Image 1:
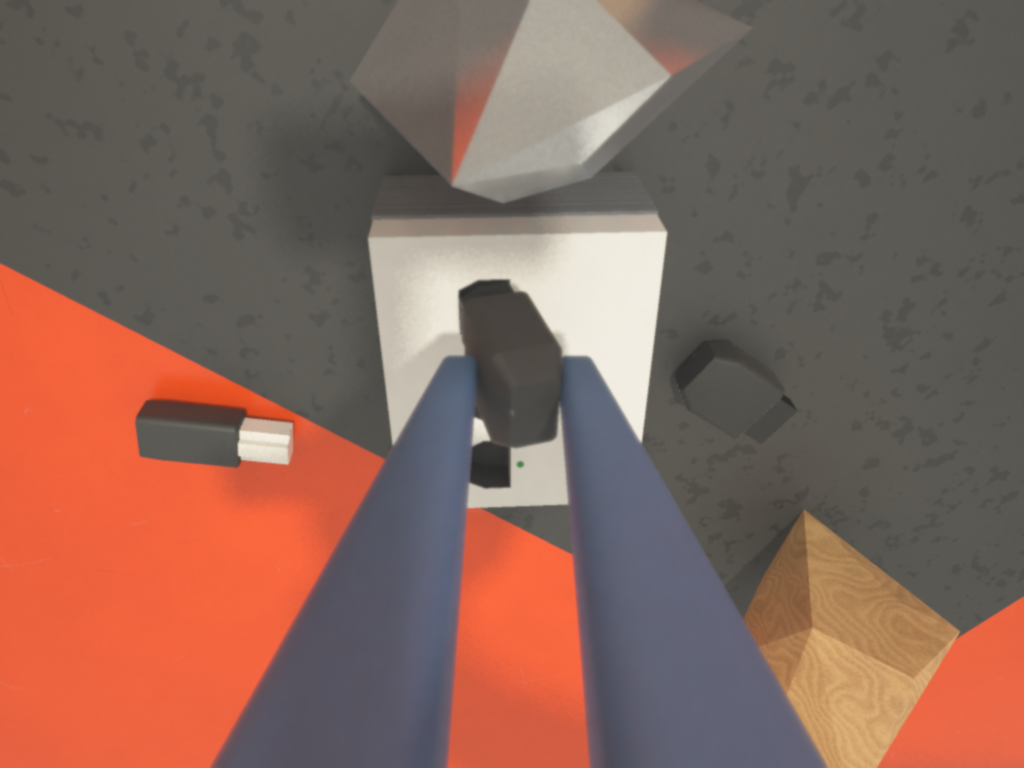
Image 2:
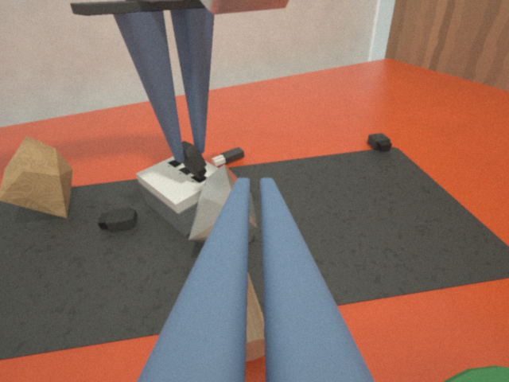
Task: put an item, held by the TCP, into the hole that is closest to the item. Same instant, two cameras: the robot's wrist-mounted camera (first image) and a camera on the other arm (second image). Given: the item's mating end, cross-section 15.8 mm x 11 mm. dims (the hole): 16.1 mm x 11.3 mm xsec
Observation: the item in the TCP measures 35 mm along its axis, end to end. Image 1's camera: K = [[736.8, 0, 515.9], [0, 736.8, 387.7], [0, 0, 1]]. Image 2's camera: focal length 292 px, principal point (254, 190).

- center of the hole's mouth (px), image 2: (199, 177)
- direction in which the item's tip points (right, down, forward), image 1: [-0.30, -0.60, 0.75]
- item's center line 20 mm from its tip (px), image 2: (191, 157)
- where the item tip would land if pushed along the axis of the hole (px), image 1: (484, 301)
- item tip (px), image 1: (484, 315)
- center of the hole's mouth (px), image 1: (484, 312)
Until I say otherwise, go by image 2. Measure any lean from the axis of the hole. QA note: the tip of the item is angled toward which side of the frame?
Right
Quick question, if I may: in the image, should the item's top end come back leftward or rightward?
It should come back 14.7° rightward.
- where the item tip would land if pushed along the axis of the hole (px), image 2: (201, 178)
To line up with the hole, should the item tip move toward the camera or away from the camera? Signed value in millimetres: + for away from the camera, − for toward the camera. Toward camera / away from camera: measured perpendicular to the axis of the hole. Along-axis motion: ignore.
2.5
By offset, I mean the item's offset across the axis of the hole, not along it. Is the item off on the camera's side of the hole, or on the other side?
the camera's side
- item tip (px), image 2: (200, 173)
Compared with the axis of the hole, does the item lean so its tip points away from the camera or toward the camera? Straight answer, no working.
away
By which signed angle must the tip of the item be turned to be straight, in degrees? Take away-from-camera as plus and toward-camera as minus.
-3.2°
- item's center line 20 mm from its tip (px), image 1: (510, 367)
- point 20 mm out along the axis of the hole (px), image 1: (486, 357)
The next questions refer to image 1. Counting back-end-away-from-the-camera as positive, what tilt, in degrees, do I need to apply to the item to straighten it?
-4.8 degrees
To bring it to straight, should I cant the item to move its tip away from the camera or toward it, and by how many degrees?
Tip away from the camera, 4.8°
